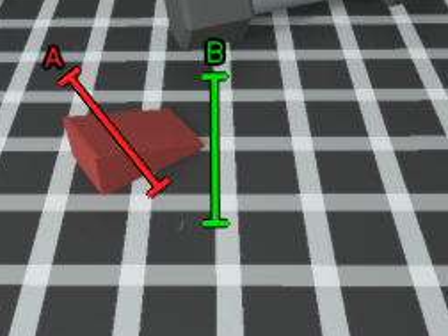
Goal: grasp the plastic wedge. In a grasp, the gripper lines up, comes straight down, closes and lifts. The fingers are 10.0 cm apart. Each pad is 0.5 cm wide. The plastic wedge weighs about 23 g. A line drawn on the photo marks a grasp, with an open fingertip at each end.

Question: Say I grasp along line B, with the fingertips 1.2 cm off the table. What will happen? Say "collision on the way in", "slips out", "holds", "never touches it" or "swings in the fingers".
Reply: never touches it
